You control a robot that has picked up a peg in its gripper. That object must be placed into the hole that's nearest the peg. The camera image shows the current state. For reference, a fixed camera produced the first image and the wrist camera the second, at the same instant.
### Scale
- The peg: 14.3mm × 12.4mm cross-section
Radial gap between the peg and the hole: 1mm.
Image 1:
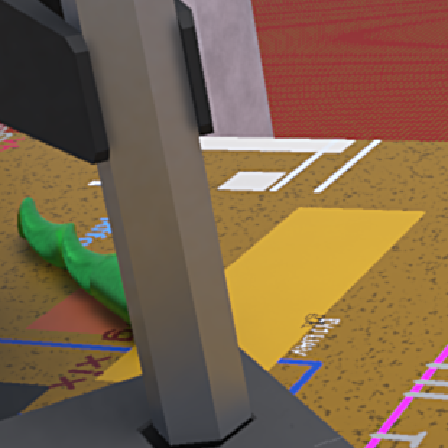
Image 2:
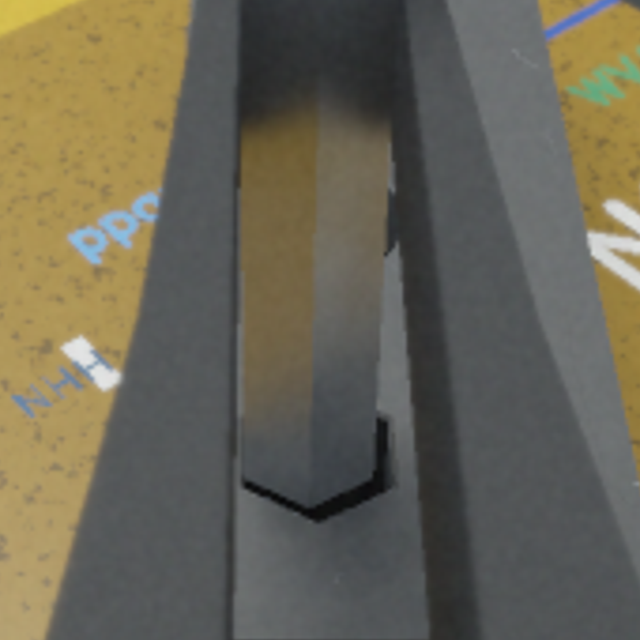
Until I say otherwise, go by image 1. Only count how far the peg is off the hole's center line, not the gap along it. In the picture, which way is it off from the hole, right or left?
right
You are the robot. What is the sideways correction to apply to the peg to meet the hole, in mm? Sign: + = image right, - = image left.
-0.9 mm
